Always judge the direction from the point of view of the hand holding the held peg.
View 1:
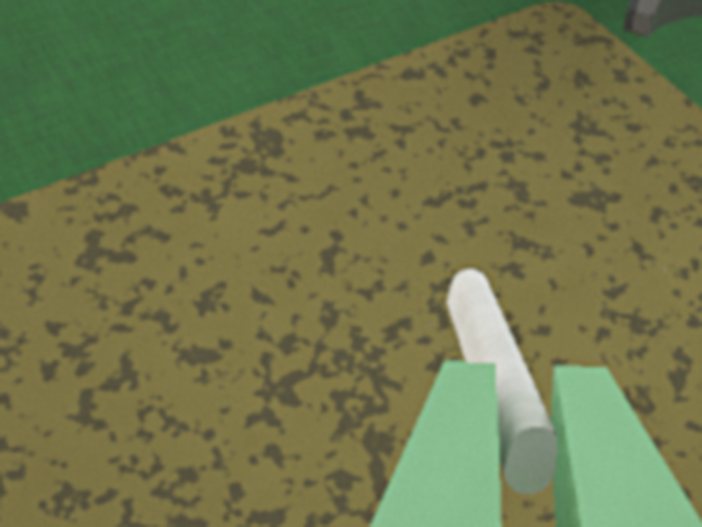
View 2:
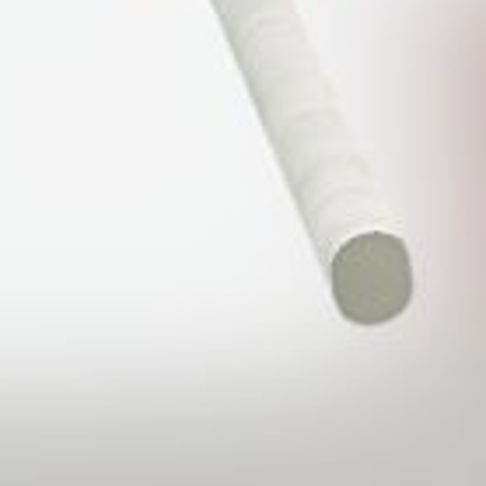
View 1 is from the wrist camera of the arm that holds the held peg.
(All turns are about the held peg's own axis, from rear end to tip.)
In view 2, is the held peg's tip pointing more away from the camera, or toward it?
Toward
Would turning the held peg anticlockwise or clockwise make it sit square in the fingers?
Anticlockwise
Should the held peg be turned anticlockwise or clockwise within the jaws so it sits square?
Anticlockwise
